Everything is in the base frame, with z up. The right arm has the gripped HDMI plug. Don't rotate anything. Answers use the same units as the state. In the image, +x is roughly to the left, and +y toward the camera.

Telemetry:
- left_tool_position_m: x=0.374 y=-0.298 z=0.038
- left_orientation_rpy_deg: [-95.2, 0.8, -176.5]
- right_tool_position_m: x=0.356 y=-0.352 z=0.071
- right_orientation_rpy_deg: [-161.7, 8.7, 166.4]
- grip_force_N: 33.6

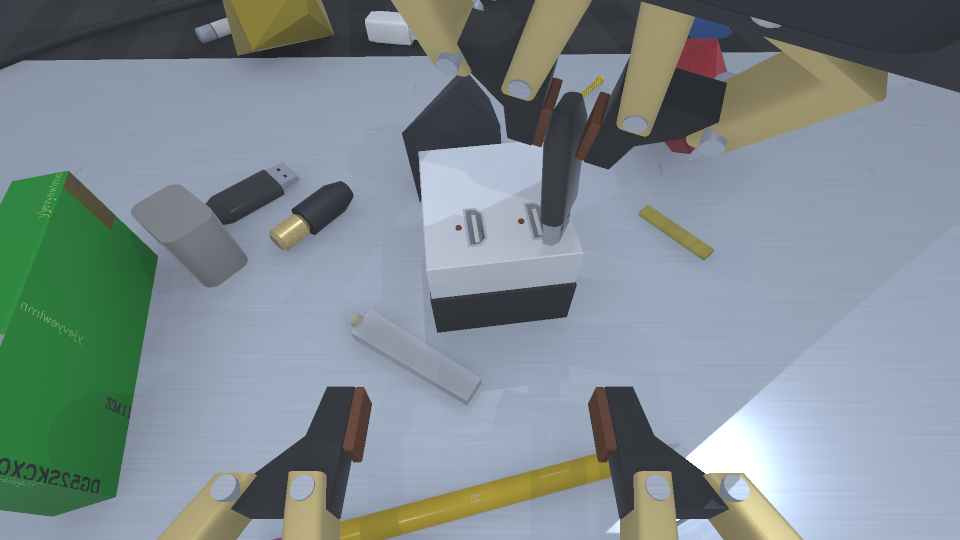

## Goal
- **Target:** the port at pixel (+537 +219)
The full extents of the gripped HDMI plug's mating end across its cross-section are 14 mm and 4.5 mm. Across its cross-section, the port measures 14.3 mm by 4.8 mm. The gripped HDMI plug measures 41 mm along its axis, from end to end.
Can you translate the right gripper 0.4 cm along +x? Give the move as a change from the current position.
x=0.004 y=0.000 z=0.000
